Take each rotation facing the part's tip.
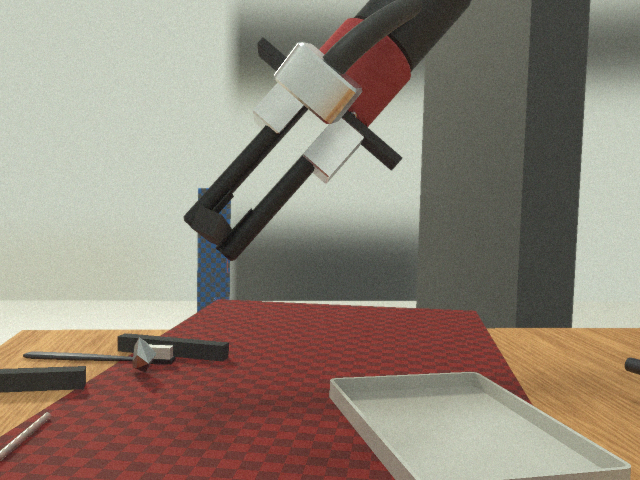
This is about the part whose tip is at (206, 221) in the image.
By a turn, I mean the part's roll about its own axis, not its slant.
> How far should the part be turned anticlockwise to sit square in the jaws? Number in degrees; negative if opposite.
-18
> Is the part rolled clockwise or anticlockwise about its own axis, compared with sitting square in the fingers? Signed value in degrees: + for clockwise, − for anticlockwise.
-18
